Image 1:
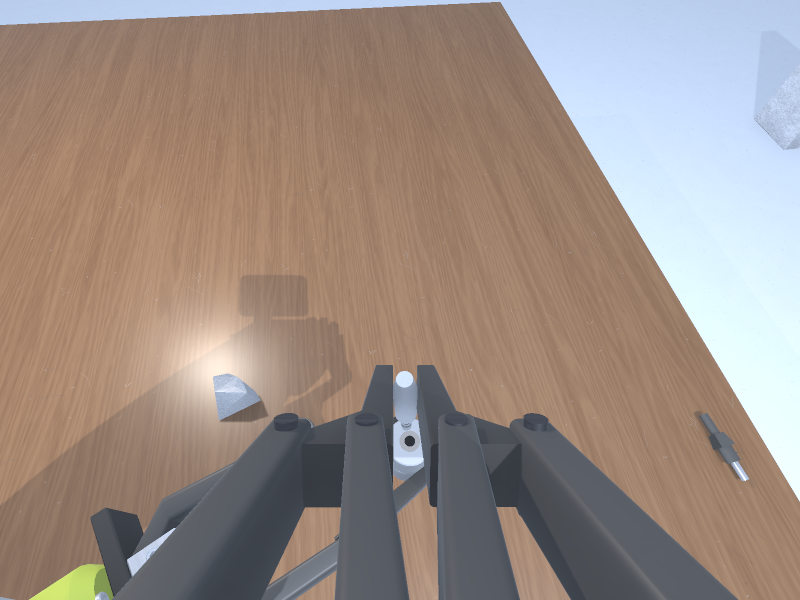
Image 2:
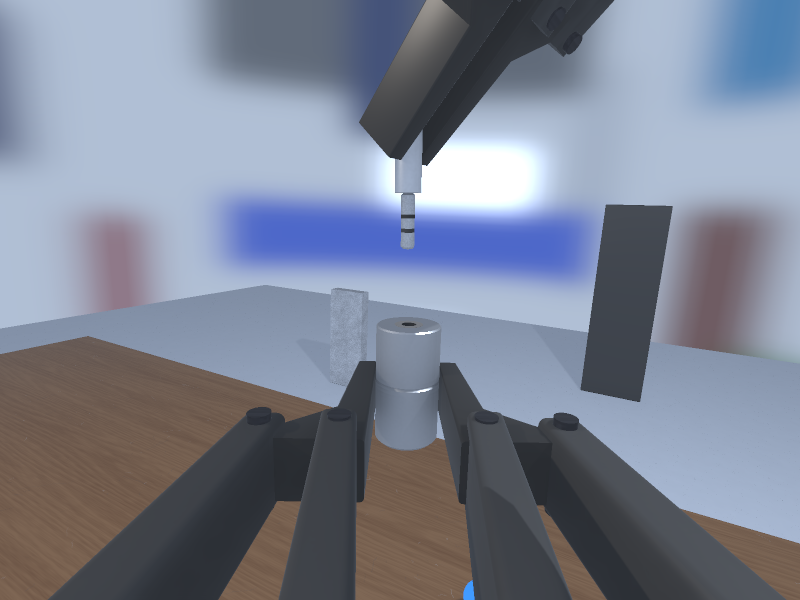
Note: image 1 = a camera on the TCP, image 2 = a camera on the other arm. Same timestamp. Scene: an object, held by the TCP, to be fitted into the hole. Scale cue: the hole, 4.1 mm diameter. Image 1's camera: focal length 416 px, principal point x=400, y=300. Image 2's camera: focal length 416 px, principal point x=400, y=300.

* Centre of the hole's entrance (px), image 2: x=408, y=324
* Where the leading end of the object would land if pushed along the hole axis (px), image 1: x=405, y=441
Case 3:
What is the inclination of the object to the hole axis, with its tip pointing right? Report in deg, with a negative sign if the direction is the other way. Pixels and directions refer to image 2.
0.8
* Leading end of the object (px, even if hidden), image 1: x=406, y=425
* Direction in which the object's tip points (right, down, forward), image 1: [0.02, 0.53, 0.85]
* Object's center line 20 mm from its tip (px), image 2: x=408, y=167
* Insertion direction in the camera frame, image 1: [-0.01, 0.54, 0.84]
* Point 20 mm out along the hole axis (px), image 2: x=411, y=250
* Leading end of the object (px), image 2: x=407, y=248
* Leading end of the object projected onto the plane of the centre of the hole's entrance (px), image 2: x=405, y=325
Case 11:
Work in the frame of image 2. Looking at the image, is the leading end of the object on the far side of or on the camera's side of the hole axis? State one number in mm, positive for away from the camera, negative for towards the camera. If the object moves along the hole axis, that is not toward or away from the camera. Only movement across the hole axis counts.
-1
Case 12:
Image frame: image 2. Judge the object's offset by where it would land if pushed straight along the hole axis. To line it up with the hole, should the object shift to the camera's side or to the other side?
the other side
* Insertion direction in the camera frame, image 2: [-0.02, 0.98, 0.20]
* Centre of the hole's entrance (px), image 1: x=409, y=441
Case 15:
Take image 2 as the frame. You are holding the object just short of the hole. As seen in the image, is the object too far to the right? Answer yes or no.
No
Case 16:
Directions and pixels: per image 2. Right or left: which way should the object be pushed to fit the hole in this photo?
It should be pushed to the right.
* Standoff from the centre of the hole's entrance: 21 mm
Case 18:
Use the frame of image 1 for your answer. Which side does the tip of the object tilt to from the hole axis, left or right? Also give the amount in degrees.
Right, 2.0°
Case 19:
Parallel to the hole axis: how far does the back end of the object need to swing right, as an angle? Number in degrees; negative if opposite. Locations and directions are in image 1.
2.0
